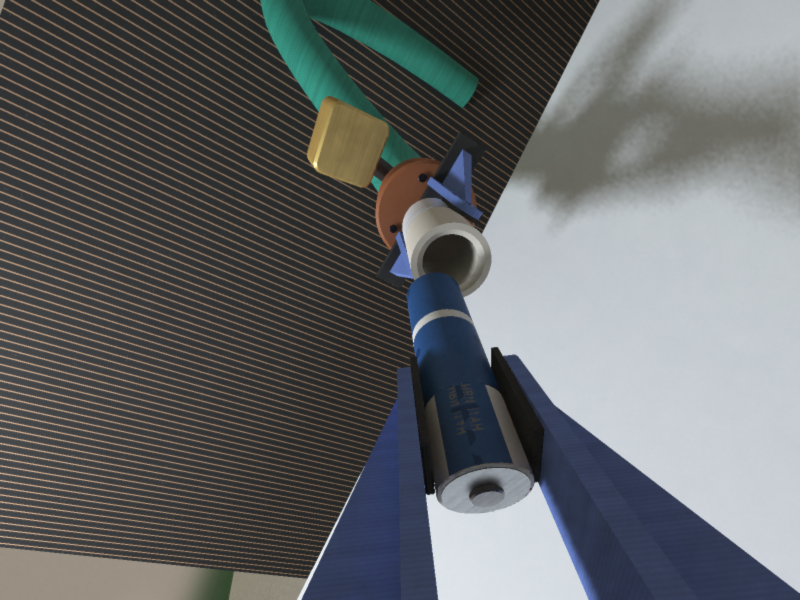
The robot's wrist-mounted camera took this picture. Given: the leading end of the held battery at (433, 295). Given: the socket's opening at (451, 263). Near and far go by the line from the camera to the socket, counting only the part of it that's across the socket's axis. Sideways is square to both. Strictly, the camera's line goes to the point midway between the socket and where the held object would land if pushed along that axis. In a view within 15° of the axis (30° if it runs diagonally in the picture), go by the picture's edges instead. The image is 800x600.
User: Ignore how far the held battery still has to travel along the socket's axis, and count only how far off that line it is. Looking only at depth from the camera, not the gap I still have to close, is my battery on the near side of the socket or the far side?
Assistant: It's on the far side.

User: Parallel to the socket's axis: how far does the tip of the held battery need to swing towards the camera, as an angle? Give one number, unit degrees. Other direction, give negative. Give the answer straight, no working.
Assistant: -10

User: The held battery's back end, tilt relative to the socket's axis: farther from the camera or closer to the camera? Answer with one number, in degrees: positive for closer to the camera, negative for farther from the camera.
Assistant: -10
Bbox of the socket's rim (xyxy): [423, 235, 479, 289]
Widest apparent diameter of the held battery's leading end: 54 px
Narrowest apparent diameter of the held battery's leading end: 44 px
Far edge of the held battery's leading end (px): (442, 314)
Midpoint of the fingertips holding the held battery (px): (454, 373)
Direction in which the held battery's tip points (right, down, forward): [-0.07, -0.57, 0.82]
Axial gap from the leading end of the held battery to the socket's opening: 4.3 mm
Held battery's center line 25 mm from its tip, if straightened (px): (445, 331)
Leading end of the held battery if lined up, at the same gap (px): (453, 267)
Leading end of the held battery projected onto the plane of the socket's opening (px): (431, 290)
